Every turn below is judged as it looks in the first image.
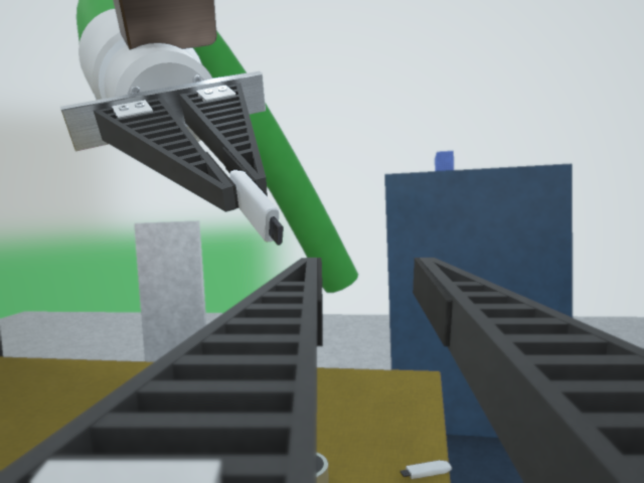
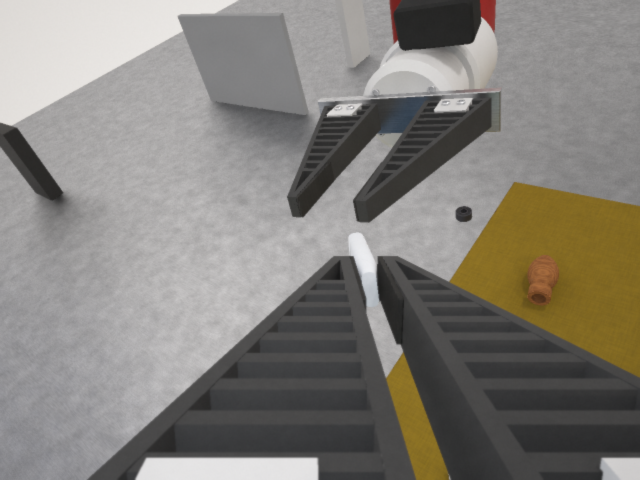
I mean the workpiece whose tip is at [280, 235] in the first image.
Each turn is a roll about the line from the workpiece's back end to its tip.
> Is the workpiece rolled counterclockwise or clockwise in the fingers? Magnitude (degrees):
8.3° clockwise

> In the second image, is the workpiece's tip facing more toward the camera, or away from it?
away

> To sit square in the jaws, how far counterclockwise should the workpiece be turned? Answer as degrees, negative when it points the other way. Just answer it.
8.3
